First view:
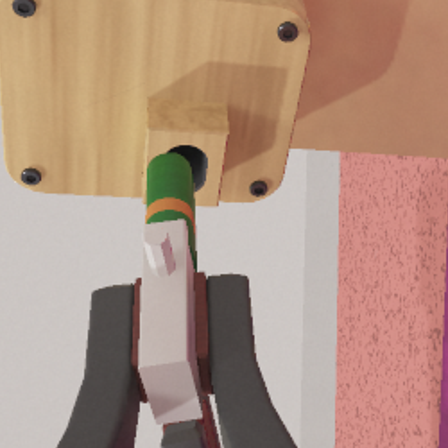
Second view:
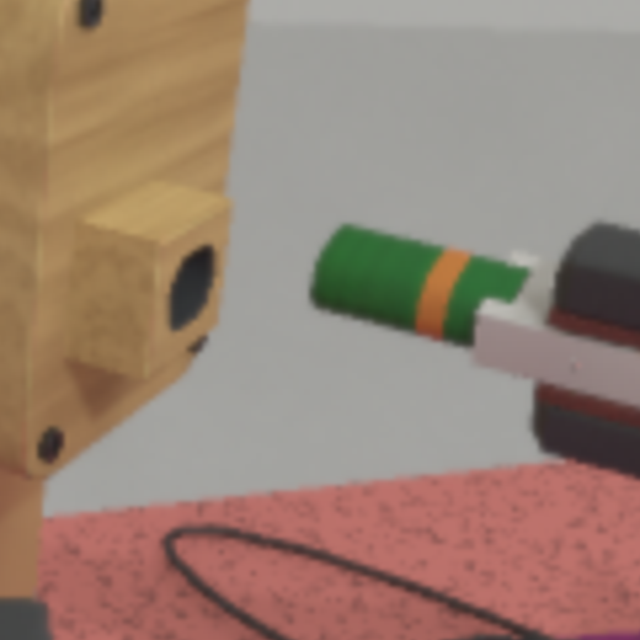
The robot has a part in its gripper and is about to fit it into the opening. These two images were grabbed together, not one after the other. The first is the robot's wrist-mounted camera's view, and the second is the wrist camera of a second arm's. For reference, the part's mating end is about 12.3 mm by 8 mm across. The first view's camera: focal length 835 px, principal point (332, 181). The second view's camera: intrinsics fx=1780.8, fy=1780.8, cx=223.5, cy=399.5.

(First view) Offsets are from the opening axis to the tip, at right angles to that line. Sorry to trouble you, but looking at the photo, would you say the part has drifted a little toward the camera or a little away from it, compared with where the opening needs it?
toward
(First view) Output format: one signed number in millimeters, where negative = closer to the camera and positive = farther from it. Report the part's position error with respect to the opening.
-9
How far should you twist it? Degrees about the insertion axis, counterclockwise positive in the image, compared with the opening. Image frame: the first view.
-14
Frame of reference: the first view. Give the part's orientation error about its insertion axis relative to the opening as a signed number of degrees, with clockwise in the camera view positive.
-14°
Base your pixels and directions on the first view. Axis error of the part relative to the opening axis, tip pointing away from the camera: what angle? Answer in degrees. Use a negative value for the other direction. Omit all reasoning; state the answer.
0
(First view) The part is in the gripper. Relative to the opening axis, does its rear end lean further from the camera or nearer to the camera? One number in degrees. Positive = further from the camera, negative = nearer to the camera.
0
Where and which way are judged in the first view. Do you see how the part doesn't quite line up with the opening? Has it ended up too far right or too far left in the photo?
It's ended up too far left.
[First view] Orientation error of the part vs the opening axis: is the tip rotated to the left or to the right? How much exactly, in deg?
0°
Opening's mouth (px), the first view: (184, 170)
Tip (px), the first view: (171, 176)
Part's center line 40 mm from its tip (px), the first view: (171, 346)
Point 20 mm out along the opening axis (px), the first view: (185, 238)
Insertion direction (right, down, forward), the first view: [-0.15, -0.65, 0.74]
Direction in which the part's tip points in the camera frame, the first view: [-0.15, -0.65, 0.74]
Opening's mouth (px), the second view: (192, 287)
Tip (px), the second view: (328, 265)
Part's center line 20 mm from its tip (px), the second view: (495, 307)
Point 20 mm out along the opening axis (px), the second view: (356, 330)
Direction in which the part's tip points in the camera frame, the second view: [-0.91, -0.26, 0.31]
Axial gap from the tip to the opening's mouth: 13 mm
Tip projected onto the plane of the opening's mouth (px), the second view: (226, 239)
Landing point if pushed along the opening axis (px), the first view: (171, 134)
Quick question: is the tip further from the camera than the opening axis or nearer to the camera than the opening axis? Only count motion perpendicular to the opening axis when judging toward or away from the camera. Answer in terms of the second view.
Further
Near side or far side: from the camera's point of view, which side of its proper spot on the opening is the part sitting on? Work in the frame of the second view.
Far side
